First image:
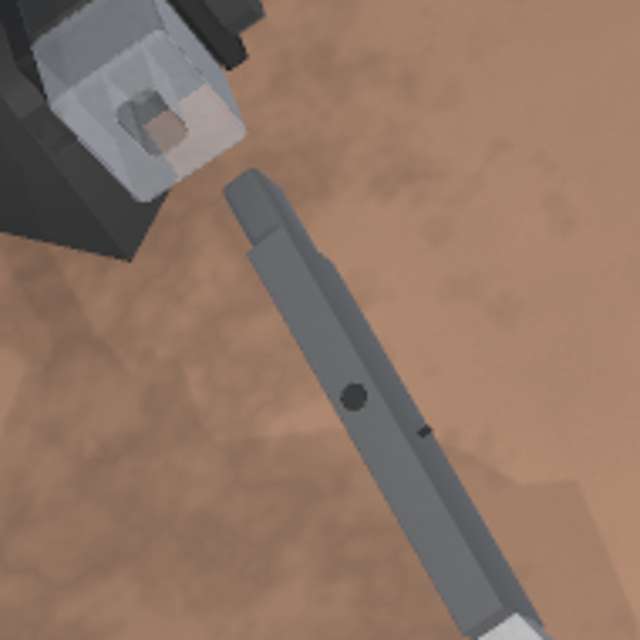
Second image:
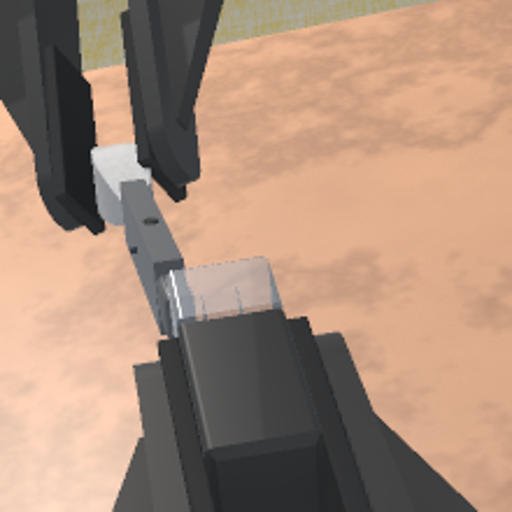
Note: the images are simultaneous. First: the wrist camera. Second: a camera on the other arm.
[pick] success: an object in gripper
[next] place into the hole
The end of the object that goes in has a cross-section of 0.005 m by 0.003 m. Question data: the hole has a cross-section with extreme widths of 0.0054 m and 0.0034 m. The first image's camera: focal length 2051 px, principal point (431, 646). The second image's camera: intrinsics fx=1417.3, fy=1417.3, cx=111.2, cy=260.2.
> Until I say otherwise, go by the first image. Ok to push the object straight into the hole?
Not yet. Tilt the object's tail end 8 degrees left and 17 degrees to the near side, pivoting on its tip. Turn it 3 degrees clockwise, as seen from its tail end. Shift the object 4.9 mm left and 3.9 mm to the near side. Then push it straight in.
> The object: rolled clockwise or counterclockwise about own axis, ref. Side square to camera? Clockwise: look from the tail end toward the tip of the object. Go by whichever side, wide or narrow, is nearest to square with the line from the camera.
Counterclockwise
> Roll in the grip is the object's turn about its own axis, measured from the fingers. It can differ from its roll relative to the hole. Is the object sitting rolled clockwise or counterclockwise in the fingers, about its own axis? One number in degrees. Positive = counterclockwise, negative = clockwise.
+22
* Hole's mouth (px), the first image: (152, 123)
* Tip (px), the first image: (251, 190)
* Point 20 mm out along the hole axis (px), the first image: (219, 316)
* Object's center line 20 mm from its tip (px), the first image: (383, 419)
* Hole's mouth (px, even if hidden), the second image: (221, 308)
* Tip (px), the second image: (181, 318)
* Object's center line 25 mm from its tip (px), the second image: (148, 241)
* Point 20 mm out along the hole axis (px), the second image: (190, 188)
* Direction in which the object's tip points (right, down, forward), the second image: [0.11, 0.32, -0.94]
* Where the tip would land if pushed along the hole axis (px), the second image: (189, 354)
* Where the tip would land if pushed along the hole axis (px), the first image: (232, 141)
